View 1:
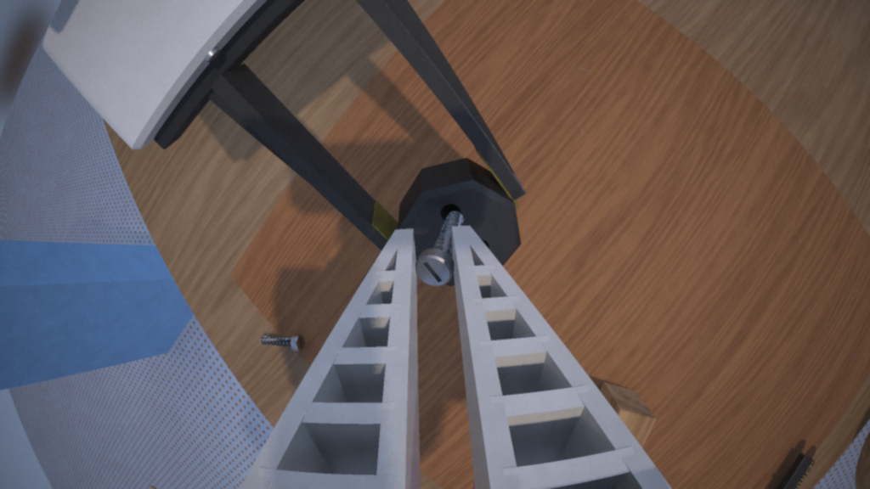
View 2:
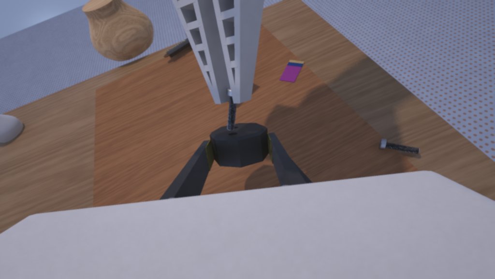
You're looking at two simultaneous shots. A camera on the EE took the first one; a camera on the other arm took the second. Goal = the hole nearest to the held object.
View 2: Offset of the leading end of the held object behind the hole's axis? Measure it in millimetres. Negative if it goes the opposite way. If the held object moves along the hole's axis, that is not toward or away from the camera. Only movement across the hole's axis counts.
+1
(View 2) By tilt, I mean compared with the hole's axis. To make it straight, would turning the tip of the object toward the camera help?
Yes
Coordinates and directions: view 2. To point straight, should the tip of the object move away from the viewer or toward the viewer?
toward
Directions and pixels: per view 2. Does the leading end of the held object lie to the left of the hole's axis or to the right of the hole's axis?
Left
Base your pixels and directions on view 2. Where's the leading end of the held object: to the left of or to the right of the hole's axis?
Left
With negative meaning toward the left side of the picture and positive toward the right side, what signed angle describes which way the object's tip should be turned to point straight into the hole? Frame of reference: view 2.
+12.5°
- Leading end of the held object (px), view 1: [455, 218]
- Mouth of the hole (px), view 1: [450, 212]
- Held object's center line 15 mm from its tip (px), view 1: [443, 245]
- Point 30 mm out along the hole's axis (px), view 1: [458, 273]
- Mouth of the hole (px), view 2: [232, 133]
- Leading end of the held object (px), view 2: [230, 128]
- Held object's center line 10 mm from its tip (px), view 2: [232, 114]
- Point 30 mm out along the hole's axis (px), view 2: [226, 87]
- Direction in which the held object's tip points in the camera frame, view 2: [-0.12, 0.89, 0.45]
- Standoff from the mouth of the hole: 3 mm
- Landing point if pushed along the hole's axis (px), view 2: [231, 133]
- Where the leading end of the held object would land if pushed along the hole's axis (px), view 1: [454, 212]
